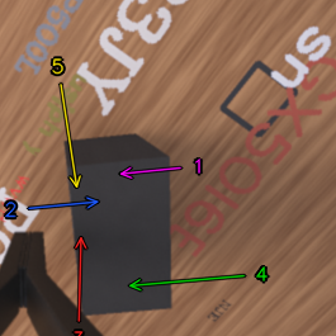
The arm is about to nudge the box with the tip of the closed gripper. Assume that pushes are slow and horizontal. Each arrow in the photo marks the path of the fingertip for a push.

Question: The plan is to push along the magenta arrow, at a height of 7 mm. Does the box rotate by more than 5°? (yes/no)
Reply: yes
